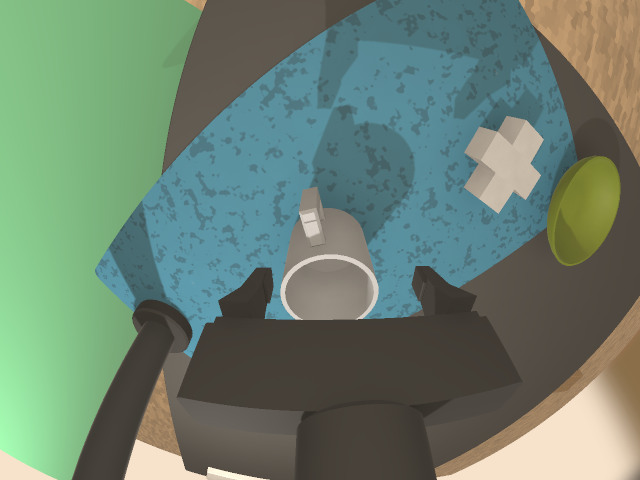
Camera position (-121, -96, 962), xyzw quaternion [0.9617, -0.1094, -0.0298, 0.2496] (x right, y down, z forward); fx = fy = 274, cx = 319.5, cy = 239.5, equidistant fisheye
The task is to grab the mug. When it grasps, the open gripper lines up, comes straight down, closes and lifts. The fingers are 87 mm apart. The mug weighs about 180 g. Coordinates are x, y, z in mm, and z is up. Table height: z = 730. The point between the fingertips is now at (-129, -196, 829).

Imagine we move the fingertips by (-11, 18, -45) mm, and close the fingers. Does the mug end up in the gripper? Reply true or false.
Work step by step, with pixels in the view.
Open fingertips: (260, 222) and (379, 222)
Their height above the table: 54 mm
Way in: clear.
The fingers overlap it by 13 mm from their tips.
Width at the pads: 22 mm
Once gripped, the pads press on it head-on.
Weight: about 180 g
Center of mass: (326, 255), 44 mm horizontally from the middle of where it's gripped
The pads can hold that.
Answer: true
